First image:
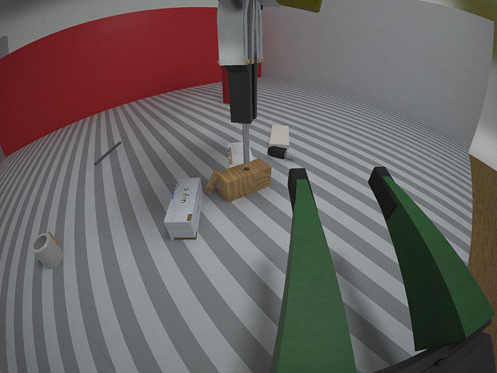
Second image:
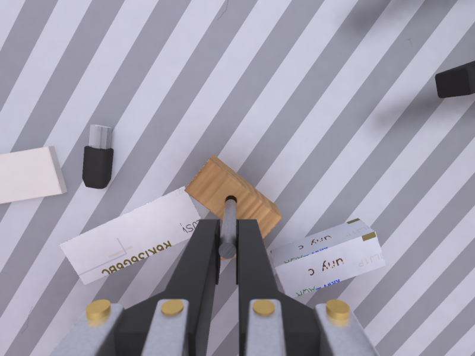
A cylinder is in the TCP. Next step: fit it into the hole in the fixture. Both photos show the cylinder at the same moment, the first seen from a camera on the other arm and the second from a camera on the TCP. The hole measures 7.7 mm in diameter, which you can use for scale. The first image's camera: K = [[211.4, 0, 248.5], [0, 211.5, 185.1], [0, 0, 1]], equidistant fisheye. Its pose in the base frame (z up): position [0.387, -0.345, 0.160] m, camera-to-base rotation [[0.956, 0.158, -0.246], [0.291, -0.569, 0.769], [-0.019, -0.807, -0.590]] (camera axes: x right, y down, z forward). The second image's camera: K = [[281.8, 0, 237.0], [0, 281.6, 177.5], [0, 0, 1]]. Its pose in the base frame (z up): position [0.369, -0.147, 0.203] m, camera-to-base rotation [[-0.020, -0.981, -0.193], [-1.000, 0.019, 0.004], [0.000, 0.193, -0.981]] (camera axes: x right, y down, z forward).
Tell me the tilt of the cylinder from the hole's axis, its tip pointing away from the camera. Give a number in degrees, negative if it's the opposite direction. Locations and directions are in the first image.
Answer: +0.2
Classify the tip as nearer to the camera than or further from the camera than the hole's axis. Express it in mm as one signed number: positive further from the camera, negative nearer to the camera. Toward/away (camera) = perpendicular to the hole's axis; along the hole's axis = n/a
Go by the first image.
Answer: -0.2
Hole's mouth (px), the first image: (246, 168)
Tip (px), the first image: (246, 162)
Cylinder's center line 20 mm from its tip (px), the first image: (246, 147)
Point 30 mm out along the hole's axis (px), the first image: (245, 145)
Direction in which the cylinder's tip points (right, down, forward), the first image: [0.02, 0.81, 0.59]
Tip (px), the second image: (230, 204)
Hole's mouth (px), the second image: (230, 201)
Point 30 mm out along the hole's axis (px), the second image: (229, 216)
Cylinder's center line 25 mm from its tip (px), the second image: (229, 218)
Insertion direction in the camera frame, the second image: [0.00, -0.19, 0.98]
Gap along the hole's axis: 8.4 mm
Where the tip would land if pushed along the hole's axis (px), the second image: (231, 201)
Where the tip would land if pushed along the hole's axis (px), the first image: (246, 168)
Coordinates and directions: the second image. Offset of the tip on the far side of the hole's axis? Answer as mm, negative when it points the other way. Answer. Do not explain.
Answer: -0.3
